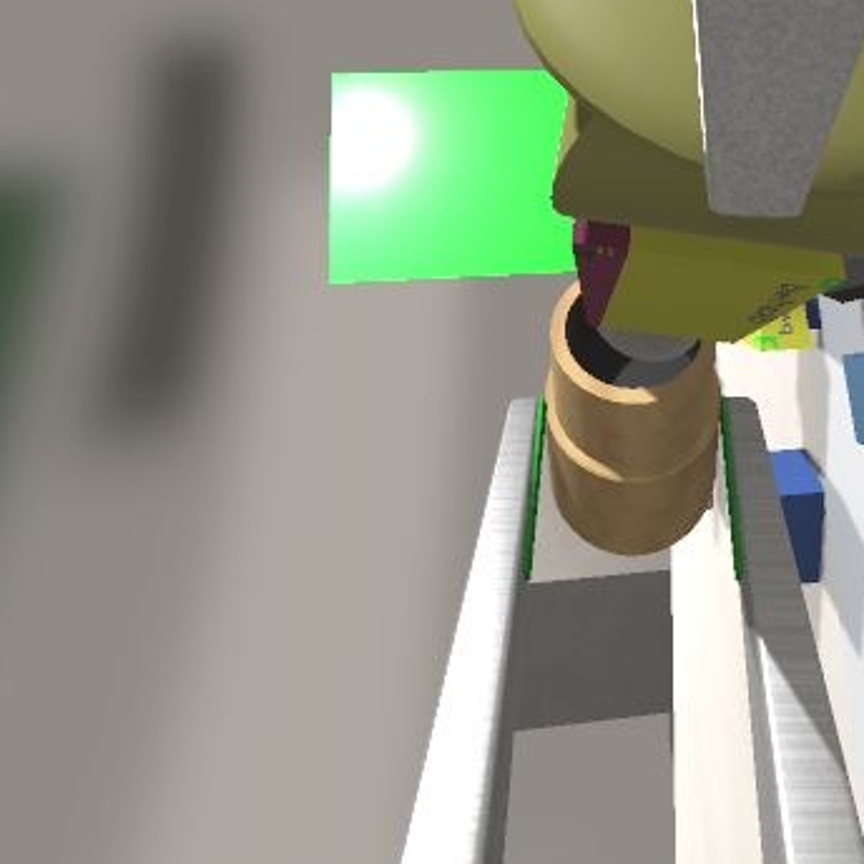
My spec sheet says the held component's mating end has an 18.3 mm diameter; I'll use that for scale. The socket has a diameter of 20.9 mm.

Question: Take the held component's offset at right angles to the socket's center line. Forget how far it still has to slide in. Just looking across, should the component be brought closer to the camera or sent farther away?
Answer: closer

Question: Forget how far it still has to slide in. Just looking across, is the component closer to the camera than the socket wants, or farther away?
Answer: farther away

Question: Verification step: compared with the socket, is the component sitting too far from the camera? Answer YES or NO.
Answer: YES

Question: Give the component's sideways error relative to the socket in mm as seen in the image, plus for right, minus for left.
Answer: +2.0 mm

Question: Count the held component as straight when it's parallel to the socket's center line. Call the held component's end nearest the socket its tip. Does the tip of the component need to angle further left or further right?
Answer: Further right

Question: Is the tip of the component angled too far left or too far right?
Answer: Too far left

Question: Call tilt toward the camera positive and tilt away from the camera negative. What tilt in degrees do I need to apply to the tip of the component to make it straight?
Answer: +16°

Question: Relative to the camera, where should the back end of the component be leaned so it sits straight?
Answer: Away from the camera
